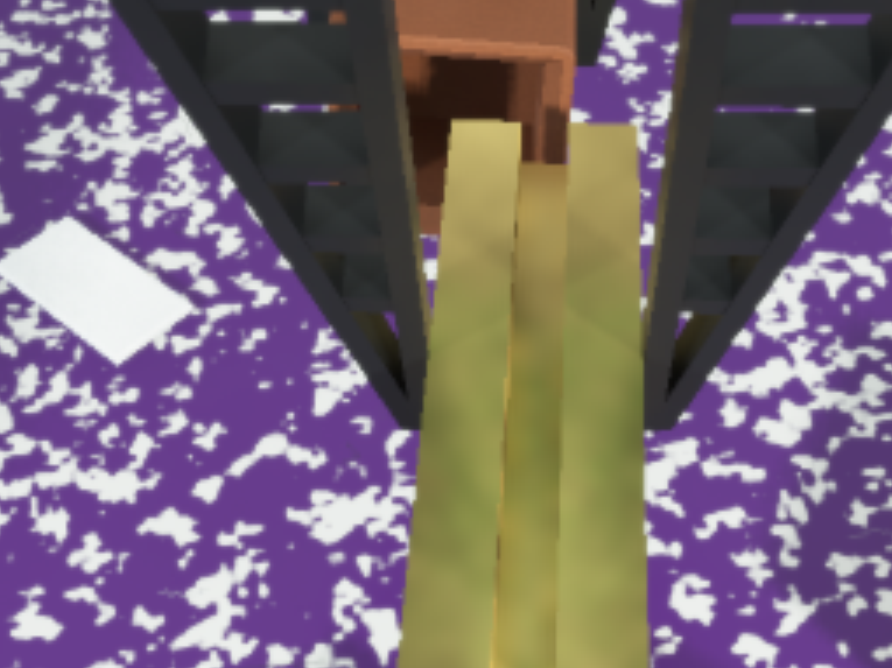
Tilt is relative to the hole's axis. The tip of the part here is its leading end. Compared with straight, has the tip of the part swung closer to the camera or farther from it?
closer
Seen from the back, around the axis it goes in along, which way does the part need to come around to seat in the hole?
Clockwise
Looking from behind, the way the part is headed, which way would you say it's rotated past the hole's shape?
Counterclockwise.
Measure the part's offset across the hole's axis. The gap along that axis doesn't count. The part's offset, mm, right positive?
11.3 mm
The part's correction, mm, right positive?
-11.3 mm
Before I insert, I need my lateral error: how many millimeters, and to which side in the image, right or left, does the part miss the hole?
11.3 mm, right
